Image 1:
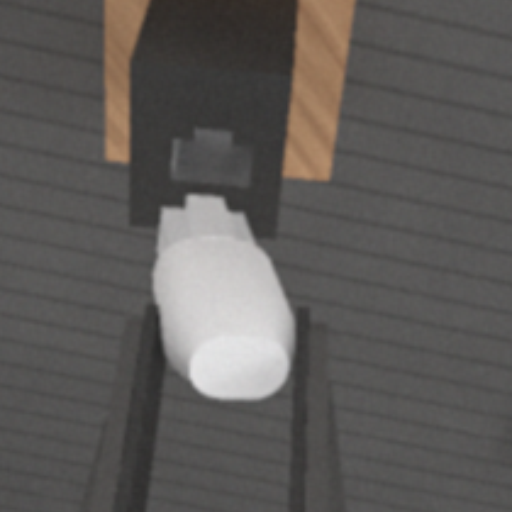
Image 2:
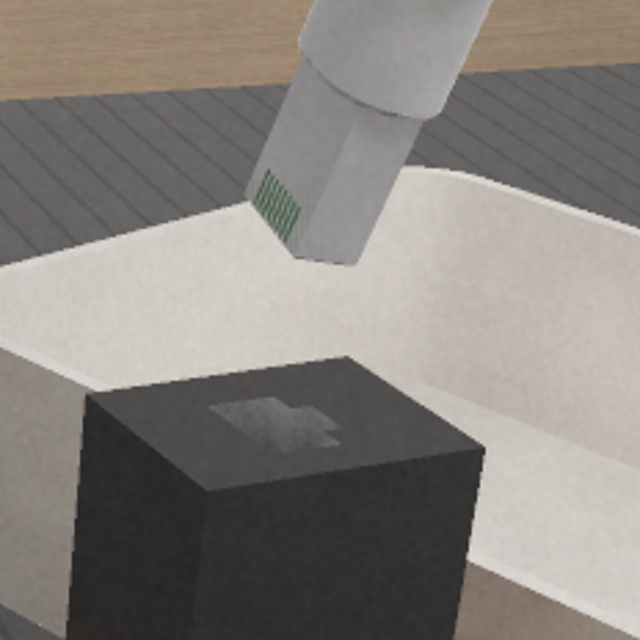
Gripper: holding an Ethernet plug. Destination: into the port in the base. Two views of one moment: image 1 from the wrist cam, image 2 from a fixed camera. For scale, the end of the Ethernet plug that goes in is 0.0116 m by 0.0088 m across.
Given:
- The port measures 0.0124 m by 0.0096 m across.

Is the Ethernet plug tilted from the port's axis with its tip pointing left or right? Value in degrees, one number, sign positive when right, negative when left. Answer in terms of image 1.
-10
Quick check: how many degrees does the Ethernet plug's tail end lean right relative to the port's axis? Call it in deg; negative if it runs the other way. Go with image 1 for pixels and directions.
10
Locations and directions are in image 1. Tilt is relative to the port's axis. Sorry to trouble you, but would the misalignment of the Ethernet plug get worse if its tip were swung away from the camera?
Yes
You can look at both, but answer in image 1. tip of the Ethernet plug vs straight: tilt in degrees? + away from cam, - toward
+13°
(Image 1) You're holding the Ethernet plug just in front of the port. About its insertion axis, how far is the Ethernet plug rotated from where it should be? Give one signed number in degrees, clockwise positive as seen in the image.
+5°
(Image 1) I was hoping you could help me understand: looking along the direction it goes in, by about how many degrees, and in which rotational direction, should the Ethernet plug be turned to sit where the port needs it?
5° counterclockwise
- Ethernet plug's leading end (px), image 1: (199, 231)
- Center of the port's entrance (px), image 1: (211, 163)
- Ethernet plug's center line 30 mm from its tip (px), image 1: (228, 330)
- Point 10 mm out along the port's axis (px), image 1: (205, 198)
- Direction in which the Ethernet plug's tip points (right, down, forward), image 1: [-0.13, -0.47, 0.87]
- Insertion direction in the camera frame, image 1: [0.08, -0.64, 0.77]
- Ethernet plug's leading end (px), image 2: (298, 232)
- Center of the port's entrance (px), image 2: (273, 424)
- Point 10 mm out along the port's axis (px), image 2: (286, 325)
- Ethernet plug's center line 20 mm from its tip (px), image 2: (389, 27)
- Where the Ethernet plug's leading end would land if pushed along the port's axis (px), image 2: (274, 424)
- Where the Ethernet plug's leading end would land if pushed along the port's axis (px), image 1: (211, 162)
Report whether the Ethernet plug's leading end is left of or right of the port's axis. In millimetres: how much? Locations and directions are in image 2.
0 mm
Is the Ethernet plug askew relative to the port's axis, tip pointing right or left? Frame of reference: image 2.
Left
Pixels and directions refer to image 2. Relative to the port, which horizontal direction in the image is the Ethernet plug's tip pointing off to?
Left
